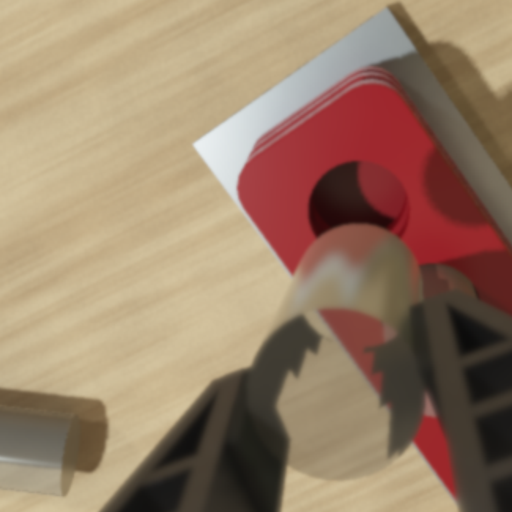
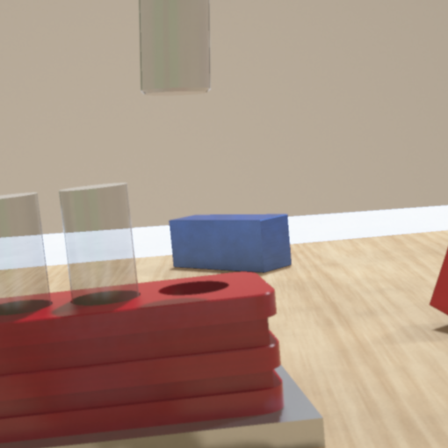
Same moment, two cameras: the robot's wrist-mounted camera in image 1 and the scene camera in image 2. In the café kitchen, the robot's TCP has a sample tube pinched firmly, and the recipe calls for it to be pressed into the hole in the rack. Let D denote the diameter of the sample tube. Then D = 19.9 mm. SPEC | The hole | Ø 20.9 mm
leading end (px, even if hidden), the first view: (359, 284)
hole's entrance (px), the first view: (358, 210)
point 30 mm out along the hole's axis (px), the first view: (359, 246)
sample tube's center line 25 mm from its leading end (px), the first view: (351, 322)
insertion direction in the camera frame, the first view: [0.05, -0.21, 0.98]
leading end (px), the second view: (175, 93)
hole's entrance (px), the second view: (193, 287)
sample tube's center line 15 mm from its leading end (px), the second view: (174, 38)
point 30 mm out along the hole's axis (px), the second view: (183, 186)
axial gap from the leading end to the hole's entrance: 56 mm
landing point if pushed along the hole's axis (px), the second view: (194, 287)
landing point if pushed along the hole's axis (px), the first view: (358, 209)

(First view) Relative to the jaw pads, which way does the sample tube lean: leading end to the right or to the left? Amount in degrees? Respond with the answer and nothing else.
1 deg right

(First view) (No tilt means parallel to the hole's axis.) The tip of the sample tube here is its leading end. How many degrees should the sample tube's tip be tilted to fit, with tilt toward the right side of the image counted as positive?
-3°

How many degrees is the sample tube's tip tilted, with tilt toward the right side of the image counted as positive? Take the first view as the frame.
3°

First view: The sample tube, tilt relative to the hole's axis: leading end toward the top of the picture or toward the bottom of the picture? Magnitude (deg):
4 deg down

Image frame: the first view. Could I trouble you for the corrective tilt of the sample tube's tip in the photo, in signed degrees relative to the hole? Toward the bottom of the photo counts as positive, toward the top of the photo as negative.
-4°
